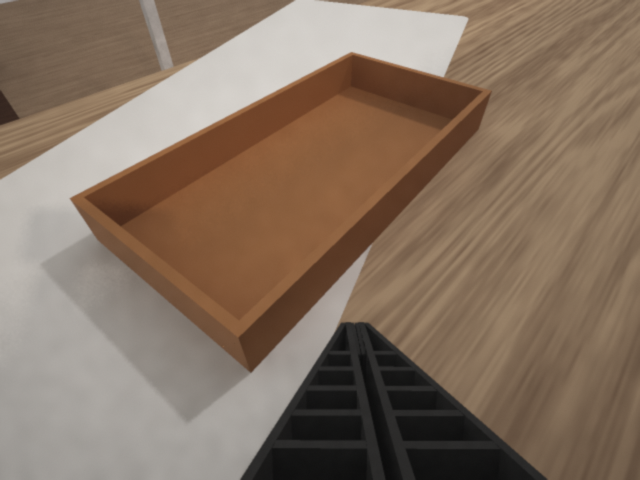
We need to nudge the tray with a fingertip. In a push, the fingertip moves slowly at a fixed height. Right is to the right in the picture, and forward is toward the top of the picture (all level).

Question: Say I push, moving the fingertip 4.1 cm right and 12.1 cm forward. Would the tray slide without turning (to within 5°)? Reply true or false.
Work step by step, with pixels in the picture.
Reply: The push goes from (354, 341) to (414, 137).
In the picture, it goes mostly up.
The center of mass is at (318, 164). Projected to the push's height, it's at (318, 153).
The push's line passes right of the center of mass.
Pushing up, right of the center of mass, turns it counterclockwise.
Answer: false
